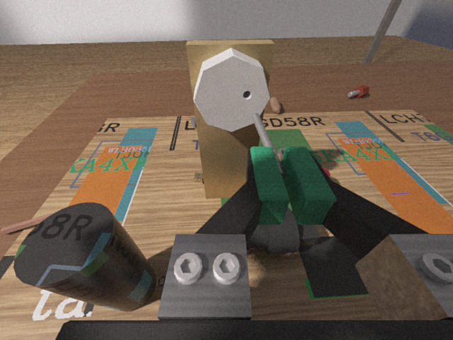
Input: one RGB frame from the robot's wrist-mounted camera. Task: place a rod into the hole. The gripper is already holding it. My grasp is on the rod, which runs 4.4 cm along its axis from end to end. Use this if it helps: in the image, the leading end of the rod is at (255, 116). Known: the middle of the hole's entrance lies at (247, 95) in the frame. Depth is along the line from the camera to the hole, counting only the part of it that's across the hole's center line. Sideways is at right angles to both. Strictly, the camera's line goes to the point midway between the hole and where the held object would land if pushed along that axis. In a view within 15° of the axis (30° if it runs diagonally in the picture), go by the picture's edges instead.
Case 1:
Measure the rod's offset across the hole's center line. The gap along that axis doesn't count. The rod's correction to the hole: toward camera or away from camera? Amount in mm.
Toward camera, 3.8 mm.
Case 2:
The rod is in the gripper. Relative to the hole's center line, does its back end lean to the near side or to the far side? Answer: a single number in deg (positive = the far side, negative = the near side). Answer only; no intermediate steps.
6
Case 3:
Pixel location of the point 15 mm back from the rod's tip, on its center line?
(262, 133)
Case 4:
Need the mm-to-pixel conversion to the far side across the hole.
1.5
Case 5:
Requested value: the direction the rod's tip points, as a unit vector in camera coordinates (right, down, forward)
[-0.15, -0.76, 0.64]
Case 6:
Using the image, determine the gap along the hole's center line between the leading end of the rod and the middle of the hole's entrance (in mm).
20.7
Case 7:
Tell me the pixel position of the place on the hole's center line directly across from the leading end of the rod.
(253, 111)
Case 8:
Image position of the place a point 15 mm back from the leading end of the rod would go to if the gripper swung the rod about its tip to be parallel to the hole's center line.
(261, 131)
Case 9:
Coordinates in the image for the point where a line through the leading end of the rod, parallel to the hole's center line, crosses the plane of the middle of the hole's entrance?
(249, 100)
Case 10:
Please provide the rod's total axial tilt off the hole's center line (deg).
6
